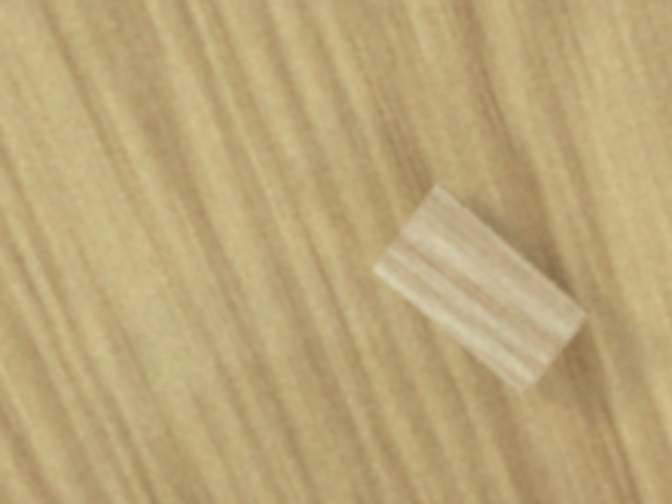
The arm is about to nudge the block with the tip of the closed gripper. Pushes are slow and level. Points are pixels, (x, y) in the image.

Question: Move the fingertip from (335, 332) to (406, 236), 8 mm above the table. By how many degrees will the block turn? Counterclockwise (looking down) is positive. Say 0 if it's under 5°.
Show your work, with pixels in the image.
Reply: In the image, it goes mostly up.
The center of mass is at (485, 291).
The push's line passes left of the center of mass.
Pushing up, left of the center of mass, turns it clockwise.
Answer: -29
